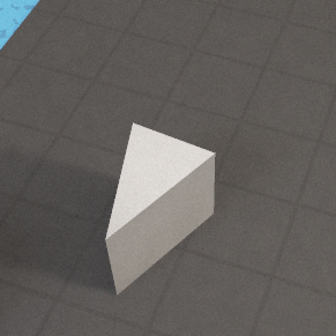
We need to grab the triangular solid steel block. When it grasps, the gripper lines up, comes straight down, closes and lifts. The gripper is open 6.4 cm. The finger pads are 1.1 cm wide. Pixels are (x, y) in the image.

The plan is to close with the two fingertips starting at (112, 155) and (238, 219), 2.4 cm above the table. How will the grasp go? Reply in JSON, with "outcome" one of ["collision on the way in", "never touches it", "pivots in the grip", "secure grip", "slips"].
{"outcome": "secure grip"}
